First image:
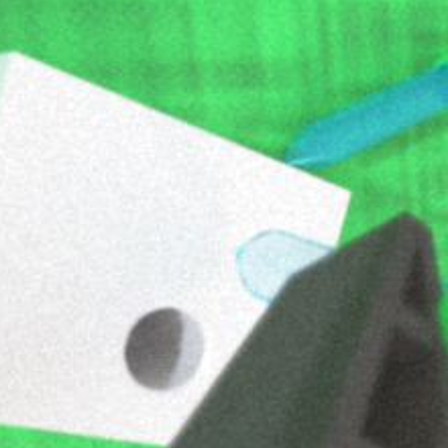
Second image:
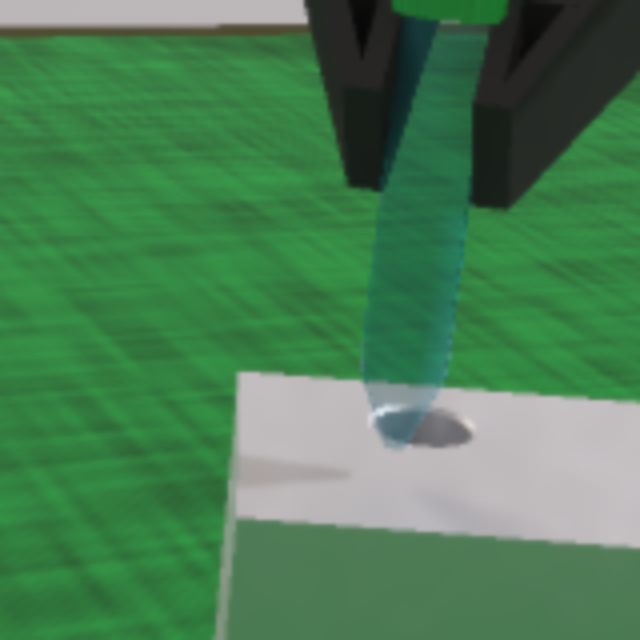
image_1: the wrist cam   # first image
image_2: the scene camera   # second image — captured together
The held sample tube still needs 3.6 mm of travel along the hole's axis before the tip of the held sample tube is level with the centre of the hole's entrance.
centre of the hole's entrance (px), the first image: (168, 350)
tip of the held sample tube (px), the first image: (241, 253)
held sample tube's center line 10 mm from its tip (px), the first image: (276, 267)
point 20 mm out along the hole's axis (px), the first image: (239, 380)
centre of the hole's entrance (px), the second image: (422, 425)
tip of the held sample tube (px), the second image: (393, 446)
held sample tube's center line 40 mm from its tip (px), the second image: (437, 101)
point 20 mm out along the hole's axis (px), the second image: (441, 270)
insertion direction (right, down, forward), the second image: [-0.10, 0.94, 0.31]
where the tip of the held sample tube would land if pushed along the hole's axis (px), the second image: (390, 475)
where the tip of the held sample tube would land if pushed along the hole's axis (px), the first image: (229, 251)
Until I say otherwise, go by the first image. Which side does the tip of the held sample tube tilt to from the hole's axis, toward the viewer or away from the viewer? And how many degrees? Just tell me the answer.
away, 0.9 degrees
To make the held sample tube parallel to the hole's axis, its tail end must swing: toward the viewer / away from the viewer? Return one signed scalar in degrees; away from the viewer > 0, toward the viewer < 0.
0.9
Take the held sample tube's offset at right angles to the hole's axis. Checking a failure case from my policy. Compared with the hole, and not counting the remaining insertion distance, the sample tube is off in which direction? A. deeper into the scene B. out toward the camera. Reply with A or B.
A
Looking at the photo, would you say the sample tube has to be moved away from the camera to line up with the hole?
No
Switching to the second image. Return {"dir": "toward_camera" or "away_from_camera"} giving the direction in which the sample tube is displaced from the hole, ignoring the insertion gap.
{"dir": "toward_camera"}
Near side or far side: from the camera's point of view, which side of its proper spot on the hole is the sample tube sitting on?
Near side
